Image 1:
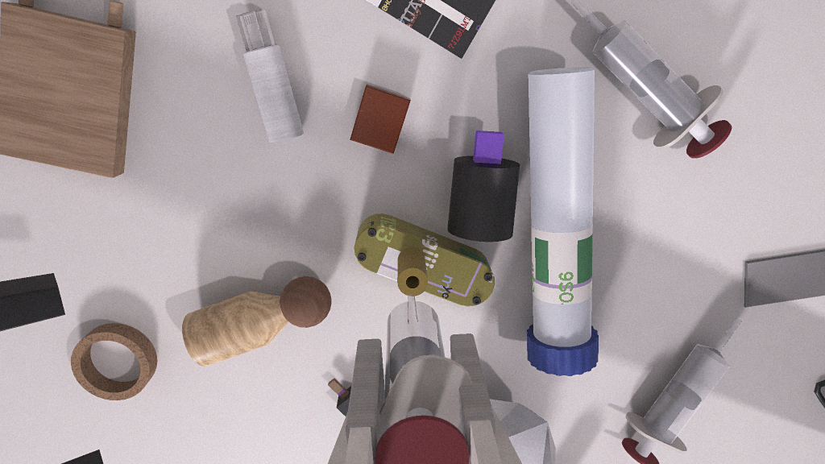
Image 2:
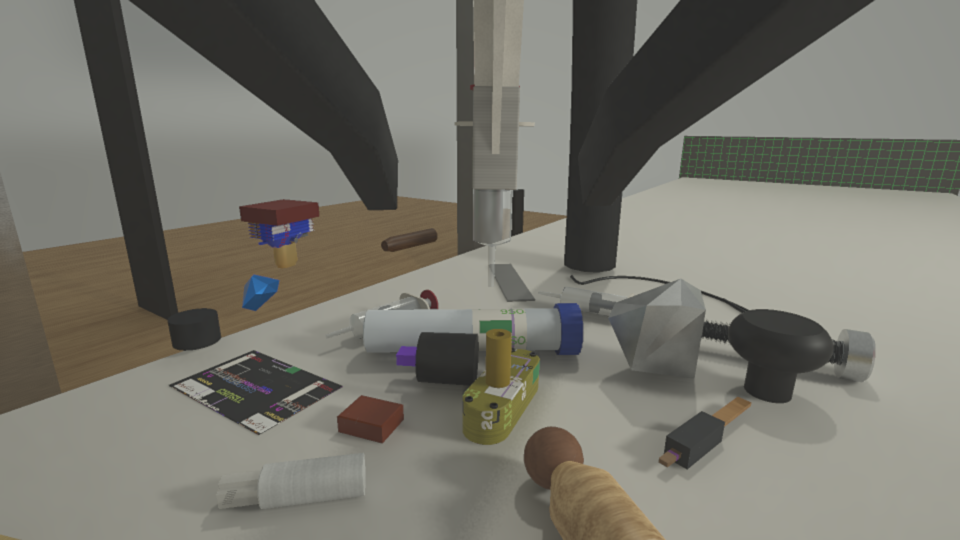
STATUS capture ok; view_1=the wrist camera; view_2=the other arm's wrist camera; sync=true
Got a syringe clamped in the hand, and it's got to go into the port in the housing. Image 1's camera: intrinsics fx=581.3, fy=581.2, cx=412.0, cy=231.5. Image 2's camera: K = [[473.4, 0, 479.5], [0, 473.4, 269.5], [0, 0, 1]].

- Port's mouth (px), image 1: (412, 282)
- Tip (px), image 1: (411, 297)
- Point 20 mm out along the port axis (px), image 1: (413, 301)
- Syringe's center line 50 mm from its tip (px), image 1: (415, 366)
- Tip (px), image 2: (490, 286)
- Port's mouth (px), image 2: (498, 334)
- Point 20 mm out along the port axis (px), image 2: (499, 296)
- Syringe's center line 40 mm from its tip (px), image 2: (492, 204)
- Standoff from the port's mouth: 25.7 mm
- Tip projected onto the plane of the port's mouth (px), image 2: (490, 334)
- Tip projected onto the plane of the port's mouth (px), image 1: (410, 272)

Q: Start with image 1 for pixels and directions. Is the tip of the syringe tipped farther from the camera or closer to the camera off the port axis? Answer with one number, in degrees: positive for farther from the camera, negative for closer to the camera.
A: -0.2

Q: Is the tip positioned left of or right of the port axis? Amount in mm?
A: Left, 0.9 mm

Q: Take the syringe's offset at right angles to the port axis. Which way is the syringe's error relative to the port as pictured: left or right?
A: Left

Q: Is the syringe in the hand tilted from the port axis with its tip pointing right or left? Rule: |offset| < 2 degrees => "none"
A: none

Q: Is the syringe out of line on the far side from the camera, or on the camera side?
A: On the camera side, 4.4 mm.
